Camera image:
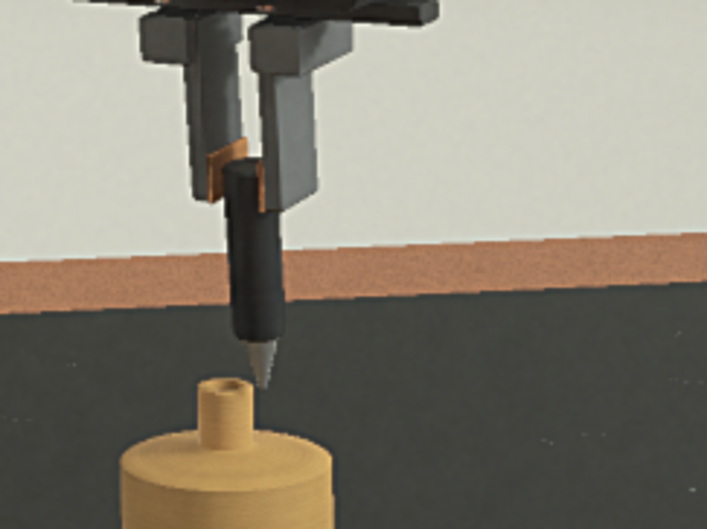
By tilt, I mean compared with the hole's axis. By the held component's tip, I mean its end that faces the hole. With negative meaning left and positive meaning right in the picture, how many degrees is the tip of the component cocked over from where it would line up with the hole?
3°
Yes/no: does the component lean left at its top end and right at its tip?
yes
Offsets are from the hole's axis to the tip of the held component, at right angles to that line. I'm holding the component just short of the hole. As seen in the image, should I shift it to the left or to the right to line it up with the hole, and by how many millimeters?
To the left, 11.4 mm
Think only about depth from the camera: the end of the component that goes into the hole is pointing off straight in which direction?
Away from the camera
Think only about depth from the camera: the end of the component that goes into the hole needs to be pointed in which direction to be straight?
Toward the camera
